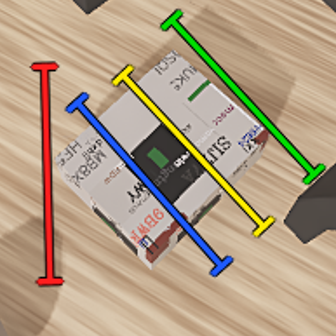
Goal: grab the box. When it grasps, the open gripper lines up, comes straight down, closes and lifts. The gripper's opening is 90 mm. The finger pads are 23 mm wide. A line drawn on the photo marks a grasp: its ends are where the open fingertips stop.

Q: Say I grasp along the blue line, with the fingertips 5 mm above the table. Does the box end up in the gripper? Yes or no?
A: Yes
